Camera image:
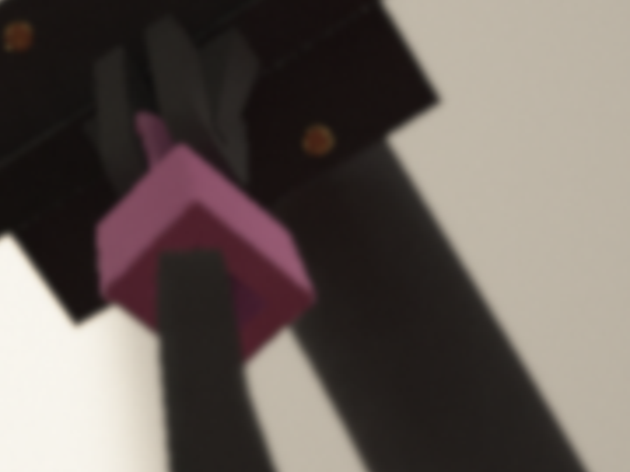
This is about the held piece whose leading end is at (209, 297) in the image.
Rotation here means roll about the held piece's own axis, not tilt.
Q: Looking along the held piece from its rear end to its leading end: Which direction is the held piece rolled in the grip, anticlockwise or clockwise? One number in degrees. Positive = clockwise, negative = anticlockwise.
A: 15
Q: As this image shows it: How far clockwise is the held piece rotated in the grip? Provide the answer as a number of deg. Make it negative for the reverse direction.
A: -15
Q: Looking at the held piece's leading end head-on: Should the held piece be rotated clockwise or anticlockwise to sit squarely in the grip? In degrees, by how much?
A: clockwise, 15 deg
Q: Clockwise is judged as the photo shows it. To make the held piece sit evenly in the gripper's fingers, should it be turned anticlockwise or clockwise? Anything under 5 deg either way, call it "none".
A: clockwise
